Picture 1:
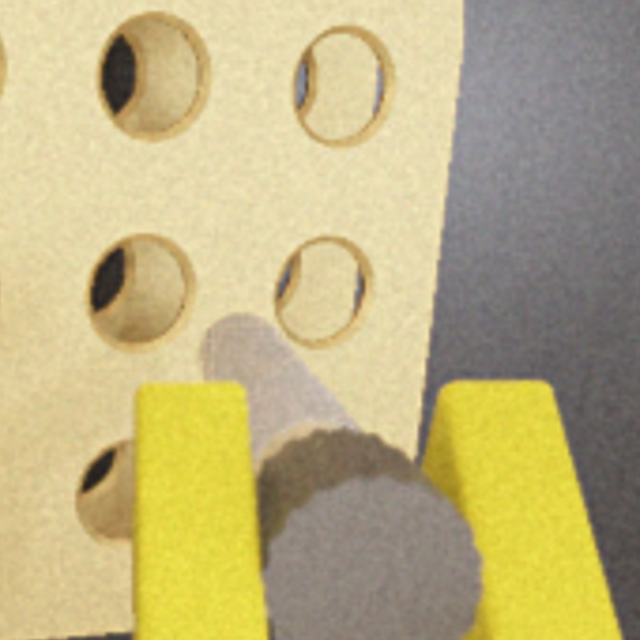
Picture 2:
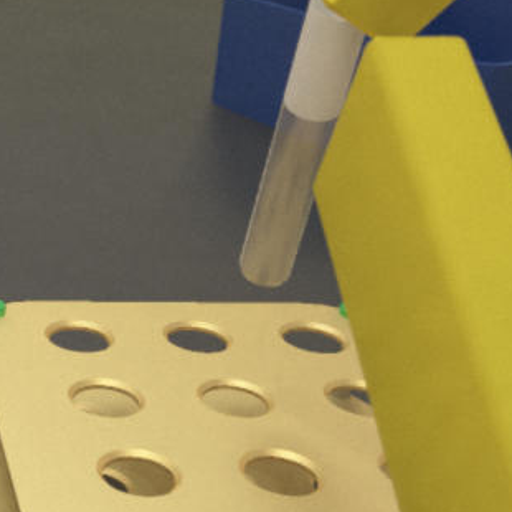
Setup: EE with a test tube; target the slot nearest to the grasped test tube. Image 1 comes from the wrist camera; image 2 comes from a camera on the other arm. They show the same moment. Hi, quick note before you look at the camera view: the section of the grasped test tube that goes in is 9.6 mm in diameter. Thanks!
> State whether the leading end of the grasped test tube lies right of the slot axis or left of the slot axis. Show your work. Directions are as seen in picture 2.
Tip at (263, 270), slot at (235, 397)
Gap along the axis ≈ 27.4 mm
Pushed straight in, it lands at (245, 396)
Its miss has a component of 9.8 px right
Scale that way ≈ 5.25 px/mm
Offset = 9.8 / 5.25 = 1.9 mm
Answer: right

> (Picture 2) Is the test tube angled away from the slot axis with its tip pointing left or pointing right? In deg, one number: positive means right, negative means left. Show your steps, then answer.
Tip at (263, 270)
50 mm back along its center line: (324, 61)
If it were straight, that would be at (300, 15)
The difference has a component of 29.1 px right
At about 6.02 px/mm, that's 29.1 / 6.02 = 4.8 mm
Its tail end leans asin(4.8 / 50) = 6° that way, so its tip points left
Answer: -6

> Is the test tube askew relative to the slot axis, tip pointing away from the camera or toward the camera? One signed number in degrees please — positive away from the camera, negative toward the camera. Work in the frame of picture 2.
21
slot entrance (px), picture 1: (142, 294)
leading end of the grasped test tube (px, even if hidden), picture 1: (240, 354)
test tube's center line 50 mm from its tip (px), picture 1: (297, 453)
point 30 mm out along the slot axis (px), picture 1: (250, 339)
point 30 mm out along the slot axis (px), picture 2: (255, 258)
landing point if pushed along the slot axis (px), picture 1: (143, 311)

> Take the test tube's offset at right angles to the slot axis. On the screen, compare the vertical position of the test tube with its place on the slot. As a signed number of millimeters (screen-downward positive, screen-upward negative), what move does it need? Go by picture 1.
-1.9 mm

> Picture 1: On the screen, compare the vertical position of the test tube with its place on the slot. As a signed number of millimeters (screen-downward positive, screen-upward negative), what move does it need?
-1.9 mm
